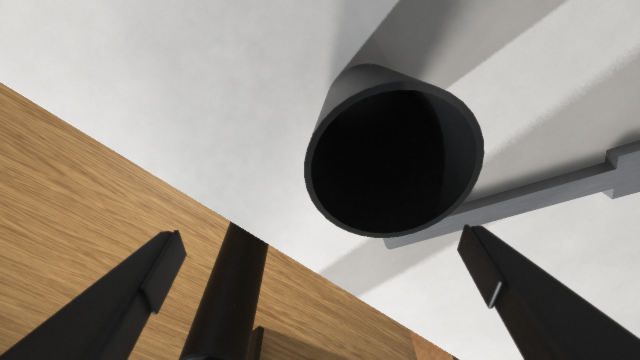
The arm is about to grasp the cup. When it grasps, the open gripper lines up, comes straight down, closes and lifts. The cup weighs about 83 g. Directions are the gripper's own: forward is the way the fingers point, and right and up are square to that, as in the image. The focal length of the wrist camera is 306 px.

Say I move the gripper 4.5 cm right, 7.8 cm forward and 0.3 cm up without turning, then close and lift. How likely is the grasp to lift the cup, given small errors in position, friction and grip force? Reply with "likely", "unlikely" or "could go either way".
unlikely

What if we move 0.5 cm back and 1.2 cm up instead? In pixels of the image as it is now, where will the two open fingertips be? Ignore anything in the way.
(166, 224) and (476, 219)

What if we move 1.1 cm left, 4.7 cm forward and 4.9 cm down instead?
(216, 248) and (386, 245)
